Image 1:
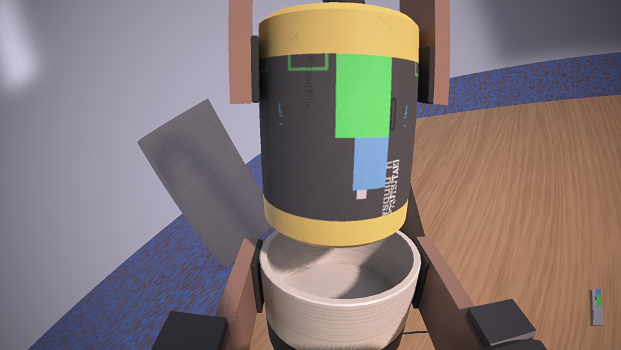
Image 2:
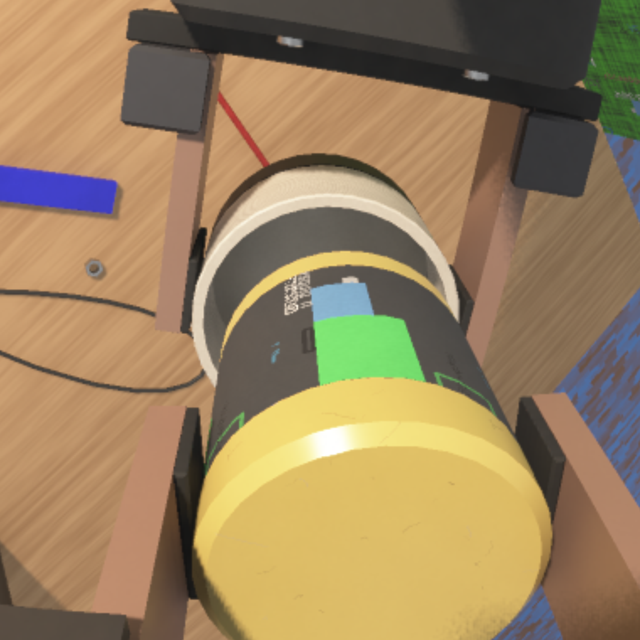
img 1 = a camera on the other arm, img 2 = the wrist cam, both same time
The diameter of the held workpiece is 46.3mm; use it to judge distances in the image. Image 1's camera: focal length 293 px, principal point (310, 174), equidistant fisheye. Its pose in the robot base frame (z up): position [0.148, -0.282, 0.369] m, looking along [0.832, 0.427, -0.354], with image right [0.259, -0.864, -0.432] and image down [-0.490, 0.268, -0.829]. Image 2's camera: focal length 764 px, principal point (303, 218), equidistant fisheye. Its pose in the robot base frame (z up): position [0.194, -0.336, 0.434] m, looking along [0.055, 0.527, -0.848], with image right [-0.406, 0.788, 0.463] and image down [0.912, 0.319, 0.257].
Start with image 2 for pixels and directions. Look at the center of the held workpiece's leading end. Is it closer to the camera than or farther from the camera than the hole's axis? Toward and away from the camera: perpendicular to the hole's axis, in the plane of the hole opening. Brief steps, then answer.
Image 2: leading end at (342, 360), hole at (326, 325)
Image 1: leading end at (335, 213), hole at (340, 249)
Let g be the gap along the axis, d the offset away from image 2's camera, and s the offset to the right in image 2
s ≈ 2.0 mm
In image 2 it looks 7.1 mm out along the axis: 0.43 g + 0.9 d - 0.01 s = 7.1
In image 1 it looks 11.7 mm out along the axis: 0.84 g + 0.49 d - 0.23 s = 11.7
Solving: g = 13.7 mm, d = 1.4 mm
Answer: Farther
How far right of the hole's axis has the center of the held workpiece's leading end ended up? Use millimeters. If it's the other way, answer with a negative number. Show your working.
Leading end at (342, 360), hole at (326, 325)
Gap along the axis ≈ 13.6 mm
Pushed straight in, it lands at (337, 330)
Its miss has a component of 9.7 px right
Scale that way ≈ 4.79 px/mm
Offset = 9.7 / 4.79 = 2.0 mm
Answer: +2.0
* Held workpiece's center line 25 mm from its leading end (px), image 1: (337, 139)
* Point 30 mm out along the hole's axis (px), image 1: (344, 167)
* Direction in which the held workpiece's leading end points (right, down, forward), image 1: [0.00, 0.95, 0.31]
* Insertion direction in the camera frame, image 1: [0.00, 0.95, 0.31]
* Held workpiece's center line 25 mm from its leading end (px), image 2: (353, 430)
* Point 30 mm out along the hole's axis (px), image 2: (336, 398)
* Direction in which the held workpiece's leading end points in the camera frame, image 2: [-0.03, -0.29, 0.96]
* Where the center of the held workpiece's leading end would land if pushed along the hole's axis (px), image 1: (333, 248)
